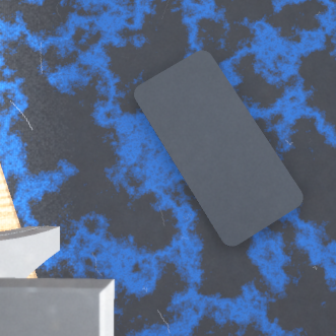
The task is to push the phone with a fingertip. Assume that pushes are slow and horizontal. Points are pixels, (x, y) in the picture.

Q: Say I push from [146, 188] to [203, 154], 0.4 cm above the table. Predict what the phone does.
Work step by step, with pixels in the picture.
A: In the picture, it goes mostly right.
The center of mass is at [216, 145].
The push's line passes through the center of mass.
Pushing right, through the center of mass, slides it with almost no turn.
Answer: It slides along with almost no turn.
